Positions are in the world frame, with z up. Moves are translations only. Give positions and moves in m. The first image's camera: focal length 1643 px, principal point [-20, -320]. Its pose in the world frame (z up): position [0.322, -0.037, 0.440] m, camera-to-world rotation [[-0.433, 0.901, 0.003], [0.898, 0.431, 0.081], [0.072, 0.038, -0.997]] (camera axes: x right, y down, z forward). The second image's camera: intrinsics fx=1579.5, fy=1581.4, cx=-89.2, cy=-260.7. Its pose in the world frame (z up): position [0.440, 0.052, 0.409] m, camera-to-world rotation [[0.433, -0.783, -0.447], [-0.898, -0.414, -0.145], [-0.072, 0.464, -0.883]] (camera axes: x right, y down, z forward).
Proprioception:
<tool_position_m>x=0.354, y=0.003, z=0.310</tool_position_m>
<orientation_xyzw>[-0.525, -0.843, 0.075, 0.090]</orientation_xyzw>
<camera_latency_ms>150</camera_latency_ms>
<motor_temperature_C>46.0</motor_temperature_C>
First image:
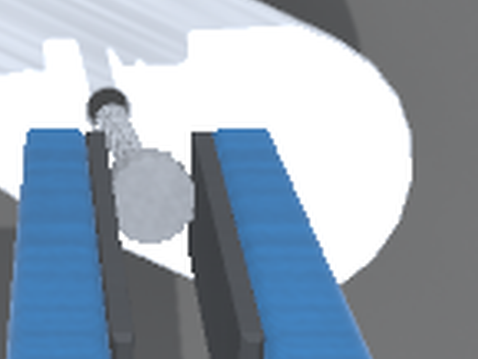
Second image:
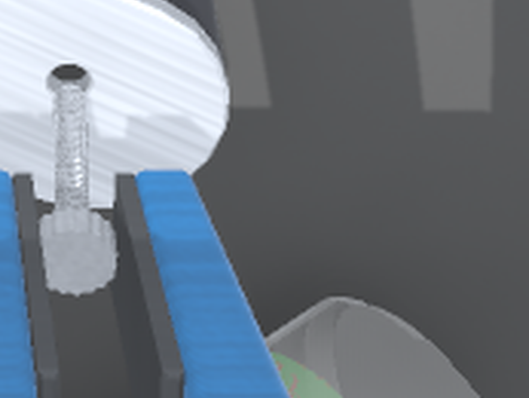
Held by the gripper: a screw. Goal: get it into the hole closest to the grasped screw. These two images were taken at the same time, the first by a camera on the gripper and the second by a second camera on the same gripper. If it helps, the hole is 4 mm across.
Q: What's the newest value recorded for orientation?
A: [-0.525, -0.843, 0.075, 0.090]

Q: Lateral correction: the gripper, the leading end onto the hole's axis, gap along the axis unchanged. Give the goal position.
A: x=0.354, y=0.003, z=0.310
